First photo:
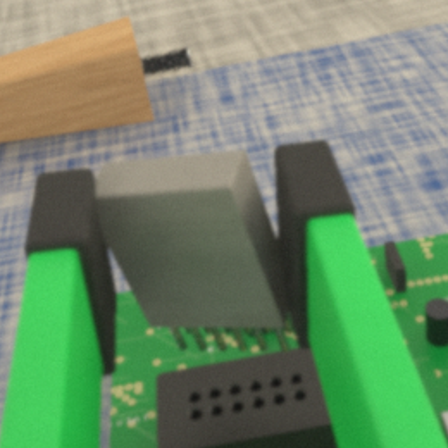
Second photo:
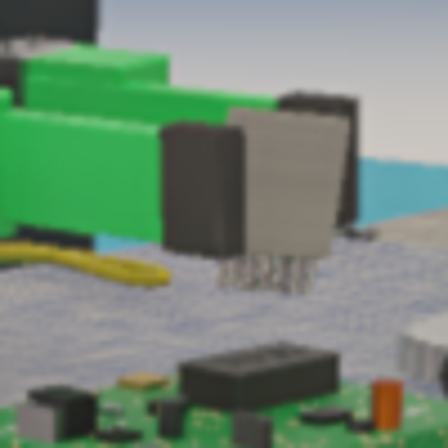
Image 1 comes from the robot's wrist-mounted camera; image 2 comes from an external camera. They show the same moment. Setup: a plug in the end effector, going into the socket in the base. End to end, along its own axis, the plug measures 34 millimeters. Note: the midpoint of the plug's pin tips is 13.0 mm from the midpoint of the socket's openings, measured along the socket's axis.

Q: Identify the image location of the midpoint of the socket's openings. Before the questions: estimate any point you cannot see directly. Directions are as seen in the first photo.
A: (246, 396)
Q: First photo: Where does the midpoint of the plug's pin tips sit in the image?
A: (236, 339)
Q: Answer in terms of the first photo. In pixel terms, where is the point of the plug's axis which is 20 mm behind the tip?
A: (196, 249)
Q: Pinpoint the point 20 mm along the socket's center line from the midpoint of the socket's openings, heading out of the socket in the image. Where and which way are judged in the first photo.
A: (229, 310)
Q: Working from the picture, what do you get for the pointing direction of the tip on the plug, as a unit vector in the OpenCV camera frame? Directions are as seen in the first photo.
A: [0.29, 0.80, 0.53]
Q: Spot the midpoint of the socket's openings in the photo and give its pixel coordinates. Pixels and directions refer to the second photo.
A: (259, 357)
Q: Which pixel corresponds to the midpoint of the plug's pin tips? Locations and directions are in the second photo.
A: (264, 292)
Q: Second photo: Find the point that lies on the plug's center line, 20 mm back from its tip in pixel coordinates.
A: (279, 188)
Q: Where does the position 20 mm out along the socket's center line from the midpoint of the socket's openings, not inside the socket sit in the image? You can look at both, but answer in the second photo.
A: (263, 255)
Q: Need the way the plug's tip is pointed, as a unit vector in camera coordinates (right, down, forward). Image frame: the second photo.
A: [-0.10, 0.96, 0.24]
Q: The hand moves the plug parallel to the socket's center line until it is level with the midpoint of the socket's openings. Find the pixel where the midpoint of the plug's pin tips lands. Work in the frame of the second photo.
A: (261, 357)
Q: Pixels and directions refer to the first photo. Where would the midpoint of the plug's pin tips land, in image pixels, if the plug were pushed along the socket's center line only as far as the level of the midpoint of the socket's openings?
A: (246, 393)
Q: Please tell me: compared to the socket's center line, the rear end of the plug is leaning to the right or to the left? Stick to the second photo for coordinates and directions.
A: Right
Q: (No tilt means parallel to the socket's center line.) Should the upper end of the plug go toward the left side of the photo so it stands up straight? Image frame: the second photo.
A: Yes
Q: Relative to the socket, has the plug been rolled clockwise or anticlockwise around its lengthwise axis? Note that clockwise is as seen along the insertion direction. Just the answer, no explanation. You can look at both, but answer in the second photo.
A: Clockwise
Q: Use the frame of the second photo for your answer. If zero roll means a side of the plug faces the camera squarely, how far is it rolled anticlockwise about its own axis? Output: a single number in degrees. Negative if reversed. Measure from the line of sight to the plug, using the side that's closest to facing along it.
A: +27
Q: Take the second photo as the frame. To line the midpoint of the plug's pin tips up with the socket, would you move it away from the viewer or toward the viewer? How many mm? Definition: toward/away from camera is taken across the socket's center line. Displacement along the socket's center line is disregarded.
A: 1 mm away
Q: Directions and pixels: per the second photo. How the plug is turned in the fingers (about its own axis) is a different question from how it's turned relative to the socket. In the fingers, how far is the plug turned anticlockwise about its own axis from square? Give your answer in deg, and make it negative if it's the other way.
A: -22
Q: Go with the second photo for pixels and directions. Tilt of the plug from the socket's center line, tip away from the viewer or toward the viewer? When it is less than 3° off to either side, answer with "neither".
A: Toward
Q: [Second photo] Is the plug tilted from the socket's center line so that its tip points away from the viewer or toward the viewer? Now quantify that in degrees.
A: 7° toward
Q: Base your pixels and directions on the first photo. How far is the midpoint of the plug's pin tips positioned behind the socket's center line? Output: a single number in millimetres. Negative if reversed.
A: +1
